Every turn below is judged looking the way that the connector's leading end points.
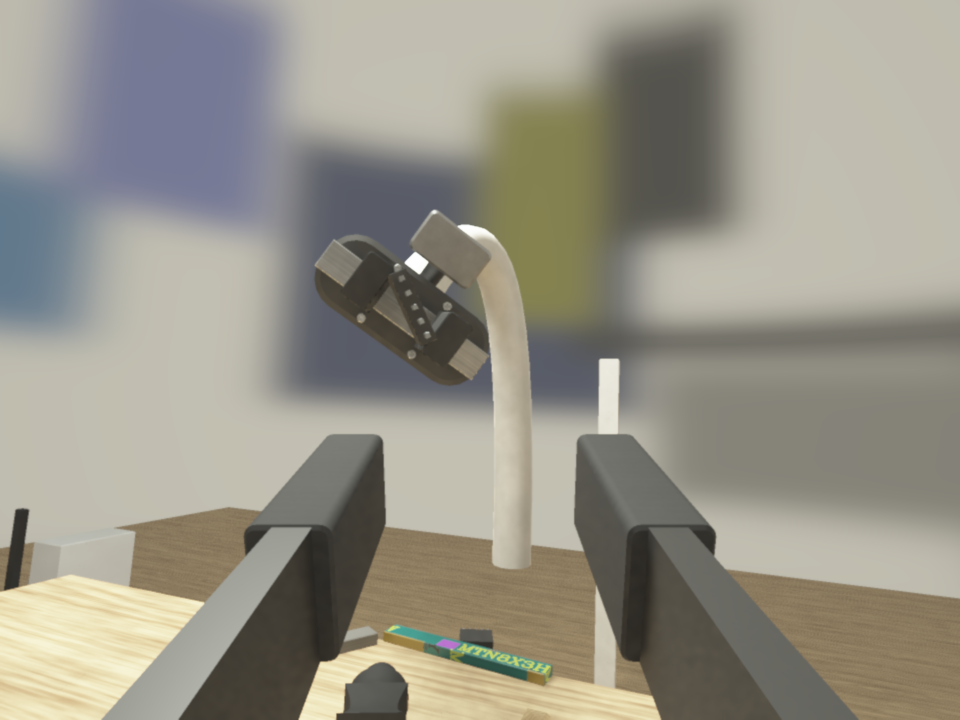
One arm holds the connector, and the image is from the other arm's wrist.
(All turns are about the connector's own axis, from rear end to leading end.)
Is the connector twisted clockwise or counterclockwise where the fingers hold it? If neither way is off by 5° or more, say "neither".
counterclockwise
